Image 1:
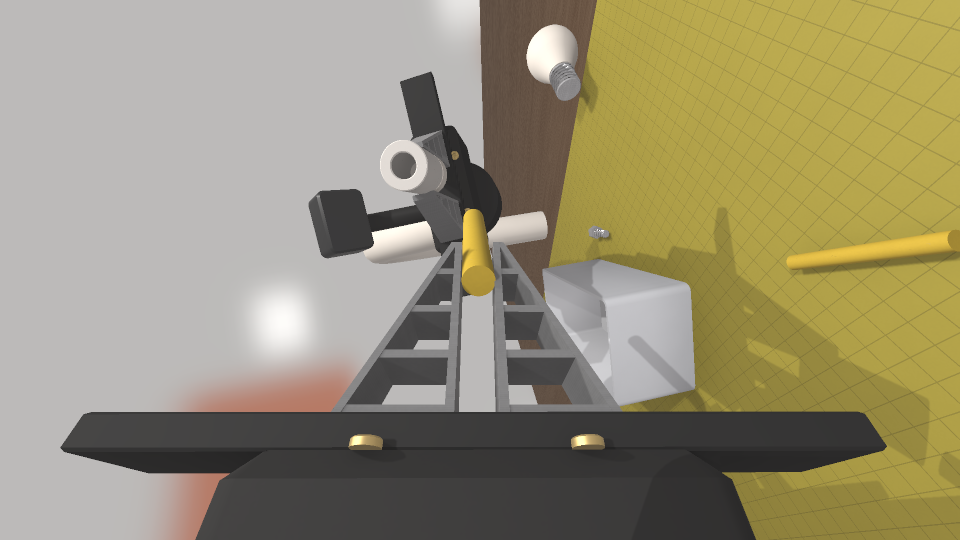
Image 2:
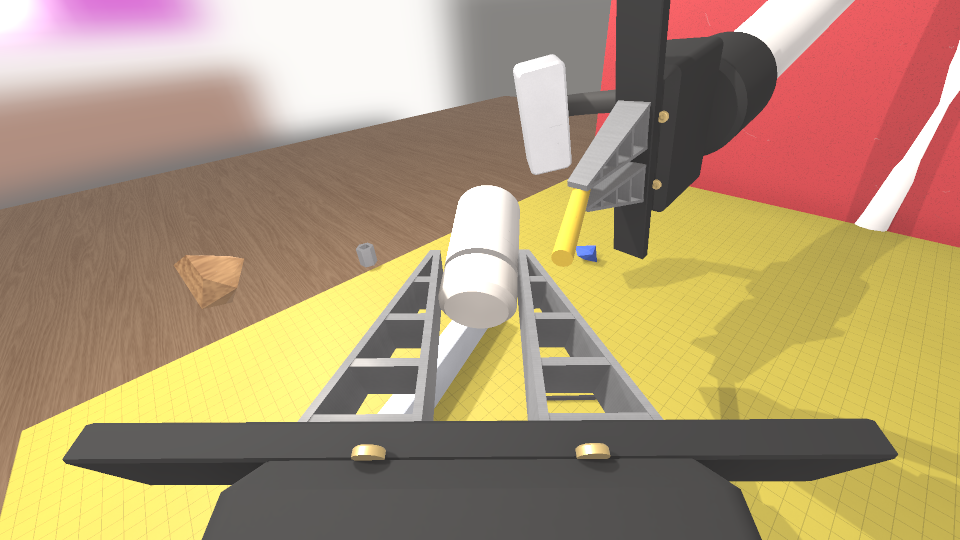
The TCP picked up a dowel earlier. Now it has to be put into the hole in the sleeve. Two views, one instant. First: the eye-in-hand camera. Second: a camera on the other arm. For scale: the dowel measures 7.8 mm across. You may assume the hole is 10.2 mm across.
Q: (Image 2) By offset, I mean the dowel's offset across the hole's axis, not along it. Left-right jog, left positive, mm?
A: 24 mm
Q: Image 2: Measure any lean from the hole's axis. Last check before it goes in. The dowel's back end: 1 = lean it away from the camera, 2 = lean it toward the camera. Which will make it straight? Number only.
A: 2
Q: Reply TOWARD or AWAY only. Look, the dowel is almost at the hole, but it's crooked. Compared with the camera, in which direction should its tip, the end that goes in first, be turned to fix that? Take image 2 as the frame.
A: AWAY
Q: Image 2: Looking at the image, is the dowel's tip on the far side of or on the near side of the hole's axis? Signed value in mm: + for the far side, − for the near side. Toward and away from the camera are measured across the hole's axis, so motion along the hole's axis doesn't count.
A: +24
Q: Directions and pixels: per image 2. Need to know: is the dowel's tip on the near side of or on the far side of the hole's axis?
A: Far side
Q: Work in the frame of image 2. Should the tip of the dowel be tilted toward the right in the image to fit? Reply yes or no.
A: yes
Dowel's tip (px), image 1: (473, 218)
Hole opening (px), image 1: (403, 165)
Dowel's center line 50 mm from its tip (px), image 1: (477, 267)
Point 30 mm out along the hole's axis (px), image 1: (371, 153)
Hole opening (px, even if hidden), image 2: (488, 210)
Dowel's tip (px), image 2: (562, 258)
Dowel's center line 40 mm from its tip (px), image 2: (578, 200)
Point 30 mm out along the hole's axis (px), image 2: (495, 157)
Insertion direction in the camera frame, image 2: [-0.09, 0.76, -0.65]
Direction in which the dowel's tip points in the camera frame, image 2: [-0.34, 0.65, -0.68]
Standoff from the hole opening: 2 mm
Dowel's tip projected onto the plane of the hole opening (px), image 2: (562, 263)
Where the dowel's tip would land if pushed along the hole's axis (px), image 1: (474, 218)
